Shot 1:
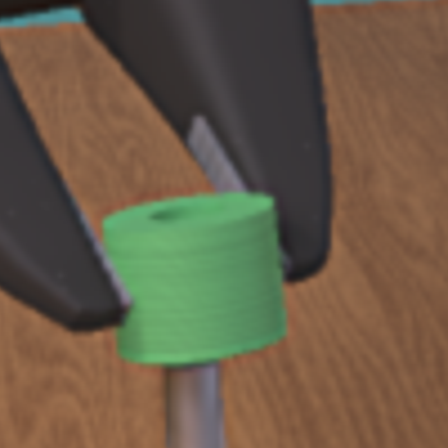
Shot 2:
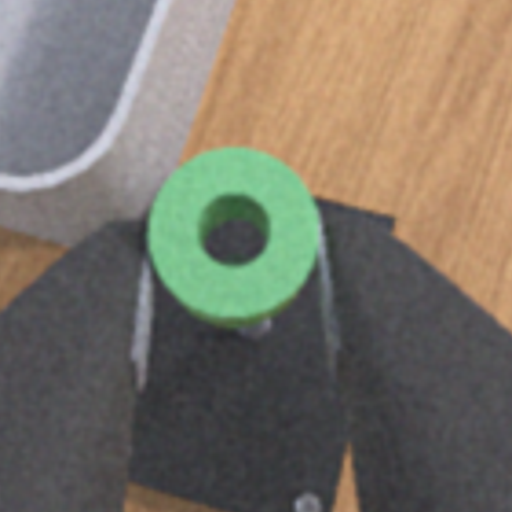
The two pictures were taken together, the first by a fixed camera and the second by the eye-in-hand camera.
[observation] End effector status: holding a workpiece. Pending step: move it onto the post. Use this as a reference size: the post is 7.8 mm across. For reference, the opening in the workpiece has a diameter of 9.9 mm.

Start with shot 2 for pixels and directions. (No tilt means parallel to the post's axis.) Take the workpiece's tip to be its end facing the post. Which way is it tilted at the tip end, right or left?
left
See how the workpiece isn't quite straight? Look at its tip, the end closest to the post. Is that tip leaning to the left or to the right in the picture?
Left
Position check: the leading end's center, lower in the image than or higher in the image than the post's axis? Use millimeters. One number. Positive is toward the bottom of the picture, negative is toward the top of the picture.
-3.6
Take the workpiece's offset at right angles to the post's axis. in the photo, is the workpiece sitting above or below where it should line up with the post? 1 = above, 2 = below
1
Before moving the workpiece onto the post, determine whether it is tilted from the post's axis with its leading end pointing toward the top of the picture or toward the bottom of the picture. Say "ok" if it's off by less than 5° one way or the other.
ok
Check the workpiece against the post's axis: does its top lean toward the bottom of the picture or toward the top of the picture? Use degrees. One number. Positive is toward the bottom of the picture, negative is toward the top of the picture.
1
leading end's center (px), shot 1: [203, 343]
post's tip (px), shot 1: [191, 362]
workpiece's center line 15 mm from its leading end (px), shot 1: [190, 234]
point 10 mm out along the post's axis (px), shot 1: [186, 289]
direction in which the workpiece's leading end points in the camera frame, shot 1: [0.09, 0.99, 0.13]
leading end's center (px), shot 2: [235, 251]
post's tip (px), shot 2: [237, 278]
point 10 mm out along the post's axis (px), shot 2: [233, 267]
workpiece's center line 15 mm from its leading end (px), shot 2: [234, 233]
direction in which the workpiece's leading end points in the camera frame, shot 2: [-0.01, 0.32, 0.95]
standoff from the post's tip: 3.1 mm
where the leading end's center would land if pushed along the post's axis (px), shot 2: [236, 255]
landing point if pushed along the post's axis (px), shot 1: [204, 366]
